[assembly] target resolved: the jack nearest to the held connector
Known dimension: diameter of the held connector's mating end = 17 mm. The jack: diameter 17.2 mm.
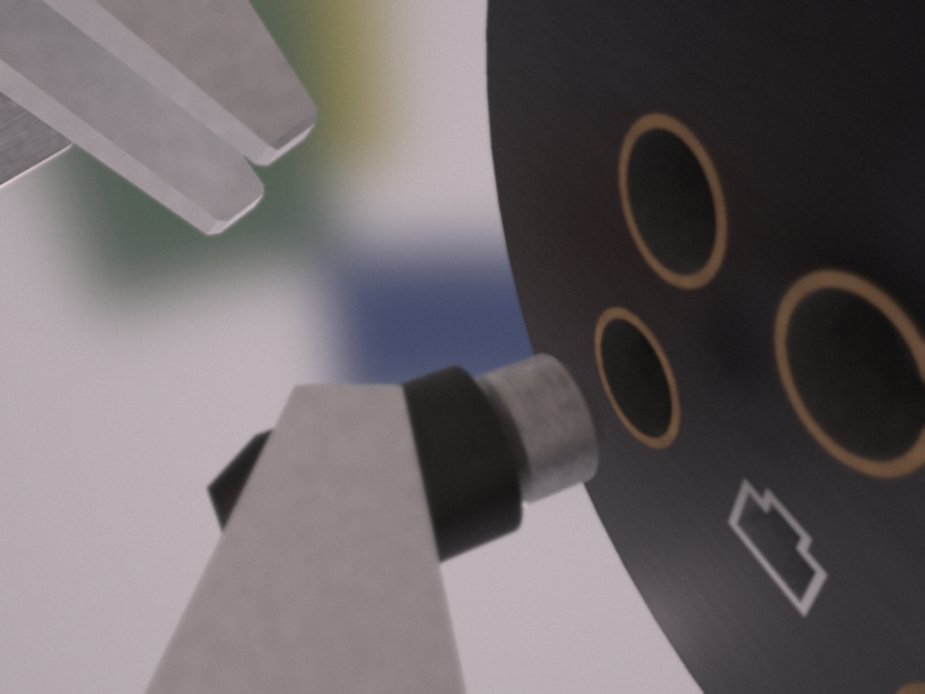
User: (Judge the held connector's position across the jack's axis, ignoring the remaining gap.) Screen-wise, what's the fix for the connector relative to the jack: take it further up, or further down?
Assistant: Take it further up on the screen.
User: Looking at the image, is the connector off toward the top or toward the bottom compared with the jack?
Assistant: It's off toward the bottom of the image.
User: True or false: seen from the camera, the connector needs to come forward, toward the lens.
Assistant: False
